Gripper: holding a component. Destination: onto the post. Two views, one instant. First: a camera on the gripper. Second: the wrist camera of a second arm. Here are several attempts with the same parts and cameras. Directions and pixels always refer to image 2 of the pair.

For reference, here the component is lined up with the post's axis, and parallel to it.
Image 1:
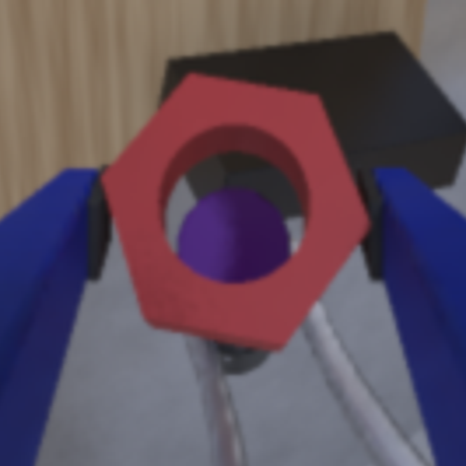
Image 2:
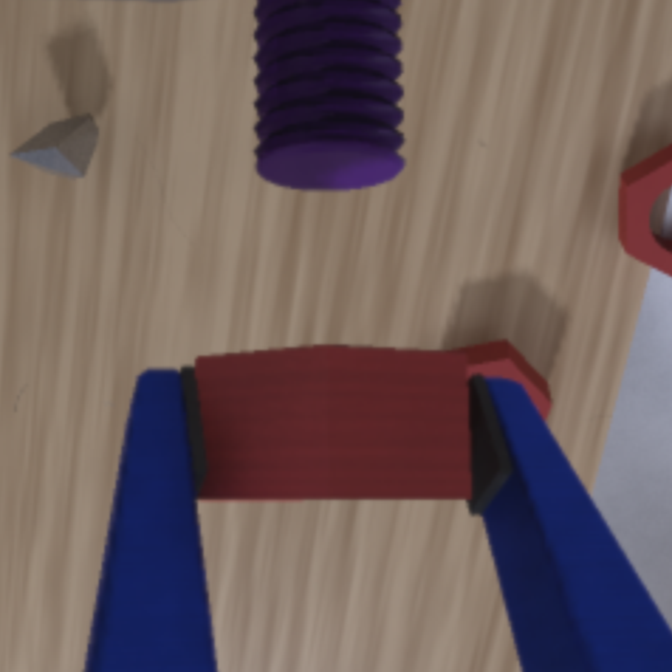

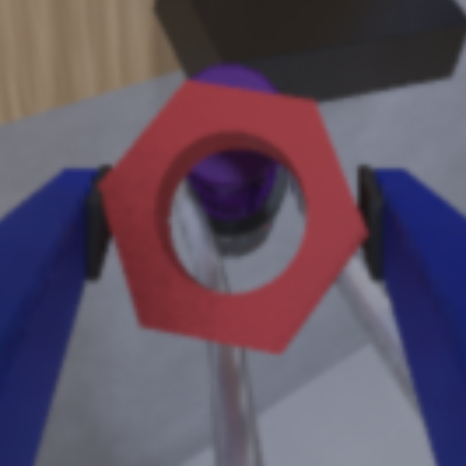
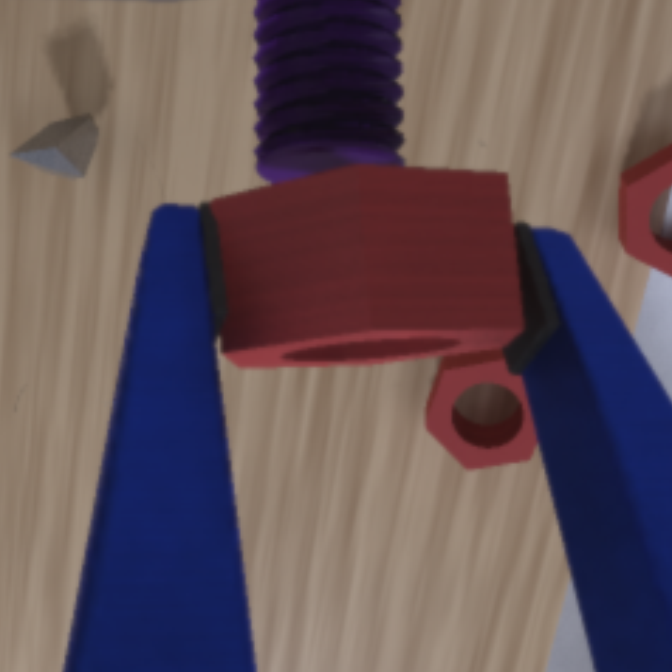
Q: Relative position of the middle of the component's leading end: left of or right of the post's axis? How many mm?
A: right, 3.4 mm

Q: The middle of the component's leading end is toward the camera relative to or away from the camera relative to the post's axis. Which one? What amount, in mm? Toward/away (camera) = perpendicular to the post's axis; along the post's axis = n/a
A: toward, 14.9 mm

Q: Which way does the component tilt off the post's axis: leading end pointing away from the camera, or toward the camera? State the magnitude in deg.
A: toward, 1°
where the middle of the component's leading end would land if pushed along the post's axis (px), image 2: (357, 136)

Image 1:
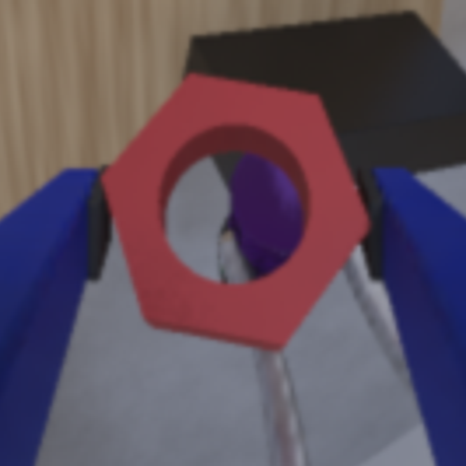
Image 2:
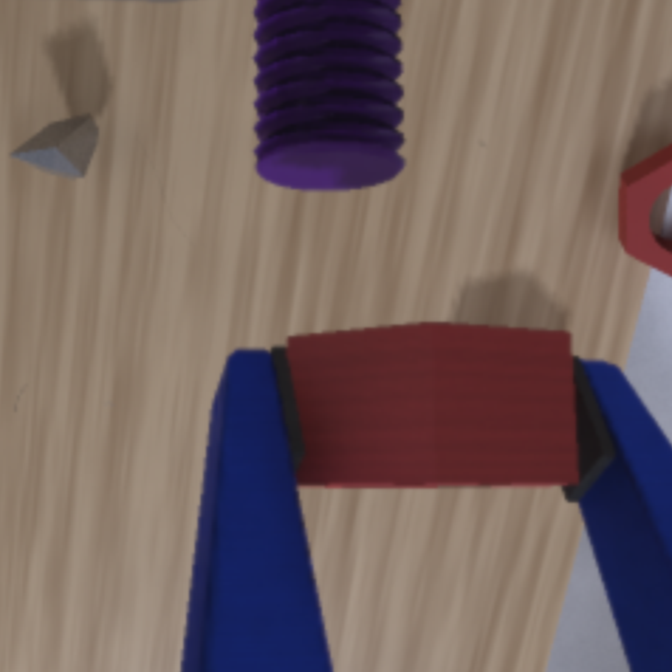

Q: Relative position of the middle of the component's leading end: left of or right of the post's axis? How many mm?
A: right, 11.3 mm

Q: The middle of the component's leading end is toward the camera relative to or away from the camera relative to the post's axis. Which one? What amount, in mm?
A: toward, 4.7 mm

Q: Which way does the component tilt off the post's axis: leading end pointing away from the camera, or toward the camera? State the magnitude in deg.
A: 0°
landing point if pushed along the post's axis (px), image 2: (419, 159)

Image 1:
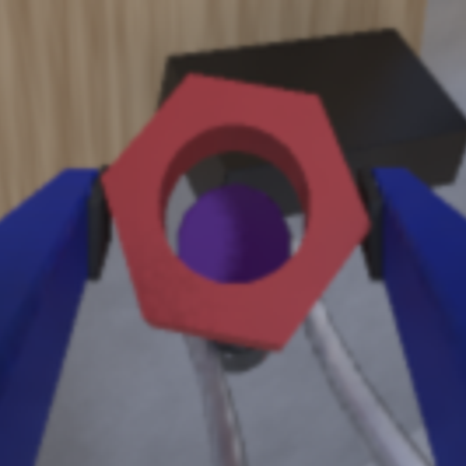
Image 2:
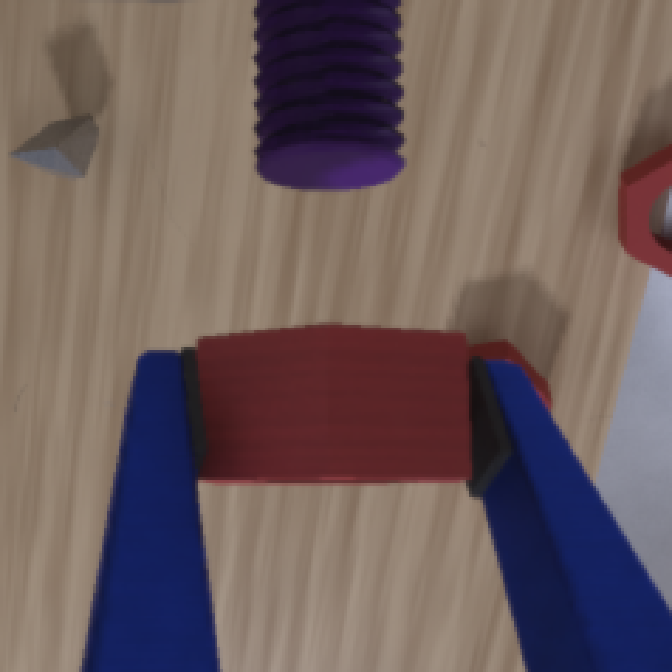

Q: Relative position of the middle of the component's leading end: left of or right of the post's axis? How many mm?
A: 0.0 mm

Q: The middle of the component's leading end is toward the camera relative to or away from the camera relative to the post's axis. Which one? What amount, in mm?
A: 0.0 mm

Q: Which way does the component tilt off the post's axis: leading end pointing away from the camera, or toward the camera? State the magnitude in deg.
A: 0°
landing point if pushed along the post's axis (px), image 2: (329, 172)

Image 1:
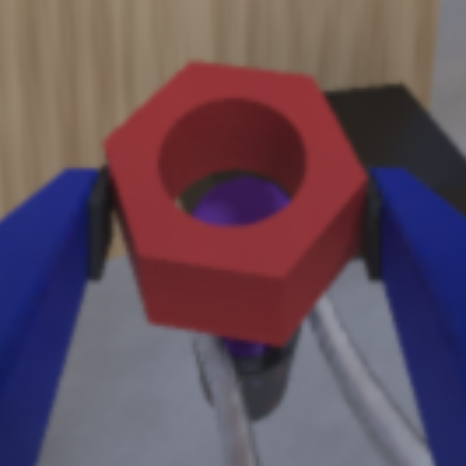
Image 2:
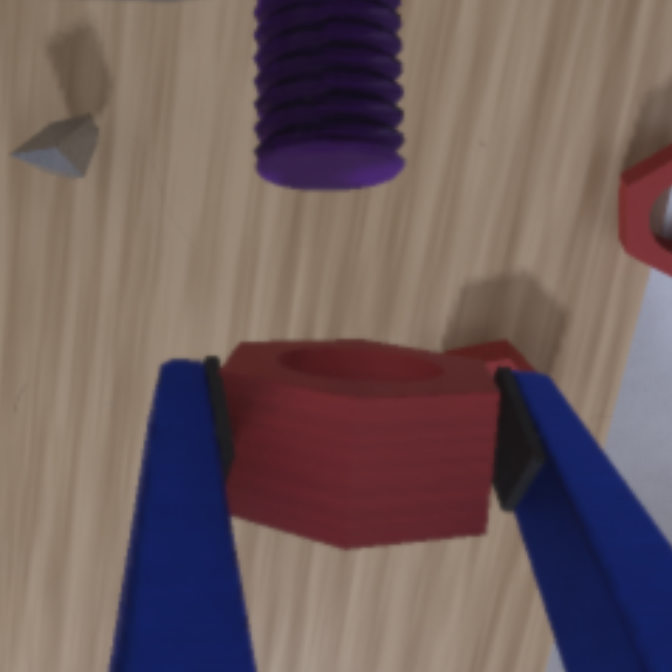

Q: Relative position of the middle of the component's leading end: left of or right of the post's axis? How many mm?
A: right, 3.3 mm

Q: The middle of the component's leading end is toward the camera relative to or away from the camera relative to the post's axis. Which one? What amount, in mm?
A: toward, 4.6 mm

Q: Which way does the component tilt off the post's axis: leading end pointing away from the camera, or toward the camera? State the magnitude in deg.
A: toward, 18°
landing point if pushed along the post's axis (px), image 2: (355, 161)

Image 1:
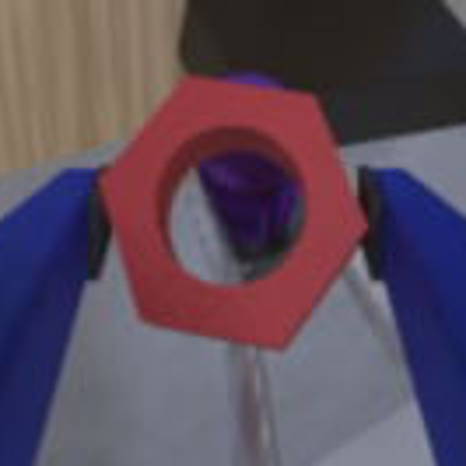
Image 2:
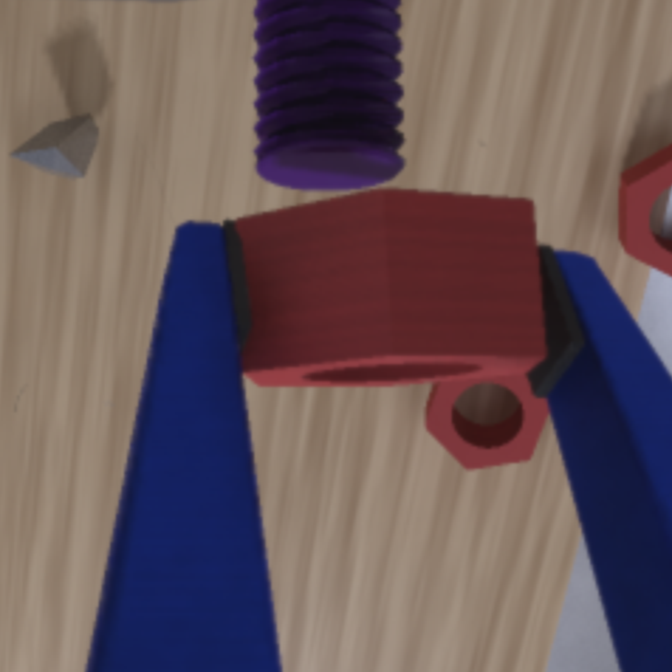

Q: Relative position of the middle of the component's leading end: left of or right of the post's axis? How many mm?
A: right, 6.3 mm

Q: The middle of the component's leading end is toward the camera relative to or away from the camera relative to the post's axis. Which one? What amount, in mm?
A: toward, 14.3 mm

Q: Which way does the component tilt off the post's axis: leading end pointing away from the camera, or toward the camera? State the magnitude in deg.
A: toward, 1°
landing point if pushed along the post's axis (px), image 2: (380, 136)
